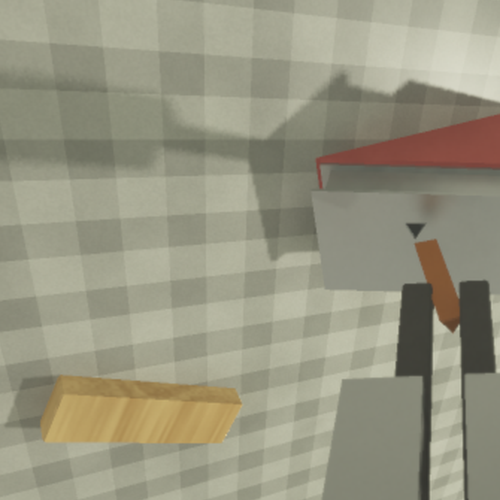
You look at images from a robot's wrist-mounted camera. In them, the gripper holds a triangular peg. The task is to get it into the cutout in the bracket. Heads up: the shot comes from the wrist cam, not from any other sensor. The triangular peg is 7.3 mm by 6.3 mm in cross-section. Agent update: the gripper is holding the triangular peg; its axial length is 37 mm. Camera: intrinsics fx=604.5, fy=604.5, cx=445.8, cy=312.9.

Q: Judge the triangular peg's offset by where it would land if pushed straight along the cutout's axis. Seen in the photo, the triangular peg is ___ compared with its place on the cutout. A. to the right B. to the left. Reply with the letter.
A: A

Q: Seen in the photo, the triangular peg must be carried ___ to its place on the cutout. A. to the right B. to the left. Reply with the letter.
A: B

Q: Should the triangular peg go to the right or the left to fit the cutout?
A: It should go to the left.

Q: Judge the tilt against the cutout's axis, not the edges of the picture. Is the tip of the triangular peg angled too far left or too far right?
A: Too far left

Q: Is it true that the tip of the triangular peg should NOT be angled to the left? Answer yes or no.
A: yes
